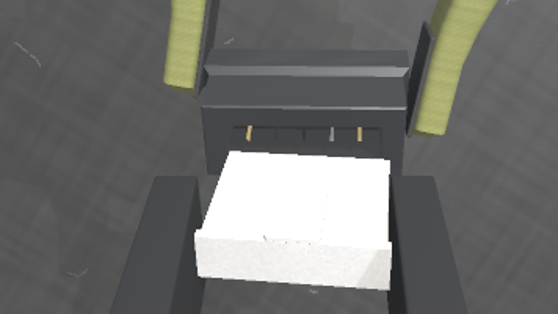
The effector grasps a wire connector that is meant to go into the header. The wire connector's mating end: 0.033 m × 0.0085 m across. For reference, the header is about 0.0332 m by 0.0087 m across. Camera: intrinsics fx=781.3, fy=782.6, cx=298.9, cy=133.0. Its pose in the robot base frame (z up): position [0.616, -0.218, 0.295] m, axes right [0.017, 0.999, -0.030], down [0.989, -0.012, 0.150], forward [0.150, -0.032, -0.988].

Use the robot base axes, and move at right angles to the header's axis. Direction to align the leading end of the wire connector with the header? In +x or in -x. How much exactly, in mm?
-x, 2.9 mm
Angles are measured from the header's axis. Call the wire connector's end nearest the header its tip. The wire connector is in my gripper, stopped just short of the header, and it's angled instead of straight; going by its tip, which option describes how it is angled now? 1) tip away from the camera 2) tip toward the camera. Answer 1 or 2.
1
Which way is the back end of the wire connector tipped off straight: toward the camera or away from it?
The back end is tipped toward the camera.
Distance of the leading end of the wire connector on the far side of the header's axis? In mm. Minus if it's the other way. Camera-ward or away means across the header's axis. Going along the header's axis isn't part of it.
3.1
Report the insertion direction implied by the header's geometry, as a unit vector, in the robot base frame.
[-0.43, 0.02, -0.90]
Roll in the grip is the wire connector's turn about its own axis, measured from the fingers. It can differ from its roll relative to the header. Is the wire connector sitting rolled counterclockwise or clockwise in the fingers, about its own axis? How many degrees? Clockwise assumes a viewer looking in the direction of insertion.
Clockwise, 1°
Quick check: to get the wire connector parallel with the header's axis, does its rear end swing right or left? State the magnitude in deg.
Right, 4°
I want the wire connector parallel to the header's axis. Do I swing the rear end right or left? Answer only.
Right
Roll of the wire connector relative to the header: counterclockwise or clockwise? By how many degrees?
0°
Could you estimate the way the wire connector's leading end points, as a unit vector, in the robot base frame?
[-0.36, 0.09, -0.93]
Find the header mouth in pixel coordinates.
(303, 143)
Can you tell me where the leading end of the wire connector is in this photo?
(308, 172)
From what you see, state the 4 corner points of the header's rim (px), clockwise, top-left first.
(224, 125), (382, 127), (381, 161), (227, 158)
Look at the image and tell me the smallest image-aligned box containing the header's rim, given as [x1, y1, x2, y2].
[224, 125, 382, 161]
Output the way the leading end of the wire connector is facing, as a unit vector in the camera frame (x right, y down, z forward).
[0.11, -0.49, 0.86]
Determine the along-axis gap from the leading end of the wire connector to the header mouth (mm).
5.8 mm
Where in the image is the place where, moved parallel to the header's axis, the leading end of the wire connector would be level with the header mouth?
(309, 155)
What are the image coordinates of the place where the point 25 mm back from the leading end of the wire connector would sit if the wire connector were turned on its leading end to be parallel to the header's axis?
(304, 255)
